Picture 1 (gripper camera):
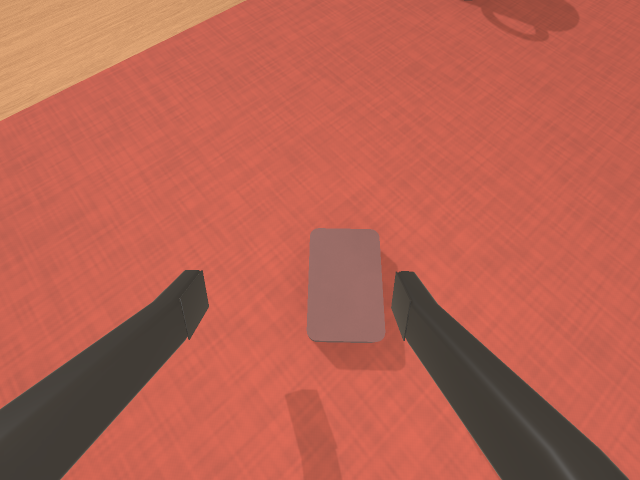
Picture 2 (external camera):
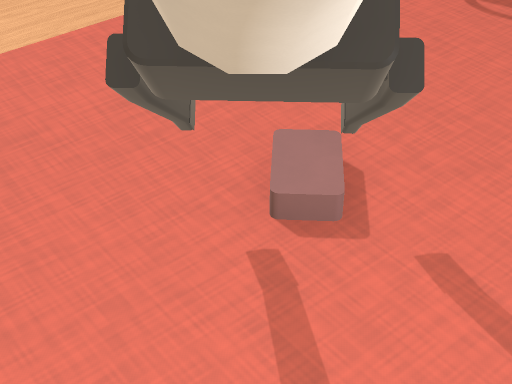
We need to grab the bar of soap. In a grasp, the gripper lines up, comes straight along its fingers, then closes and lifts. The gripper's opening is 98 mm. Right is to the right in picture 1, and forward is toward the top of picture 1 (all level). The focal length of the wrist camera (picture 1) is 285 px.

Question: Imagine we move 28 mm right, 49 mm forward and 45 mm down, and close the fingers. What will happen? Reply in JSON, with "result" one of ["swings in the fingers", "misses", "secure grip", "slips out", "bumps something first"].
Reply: {"result": "secure grip"}

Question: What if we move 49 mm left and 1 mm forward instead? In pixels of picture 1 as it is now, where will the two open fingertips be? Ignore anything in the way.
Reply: (111, 287) and (299, 288)

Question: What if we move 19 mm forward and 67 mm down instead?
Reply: (241, 282) and (369, 283)

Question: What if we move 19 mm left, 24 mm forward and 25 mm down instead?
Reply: (196, 259) and (350, 260)

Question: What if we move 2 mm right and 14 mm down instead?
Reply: (218, 294) and (390, 295)

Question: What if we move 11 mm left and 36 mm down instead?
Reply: (208, 300) and (362, 301)

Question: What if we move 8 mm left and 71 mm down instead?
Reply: (229, 308) and (359, 309)

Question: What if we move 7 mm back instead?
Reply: (204, 302) and (394, 303)

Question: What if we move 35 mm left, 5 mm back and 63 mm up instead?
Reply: (16, 262) and (332, 264)
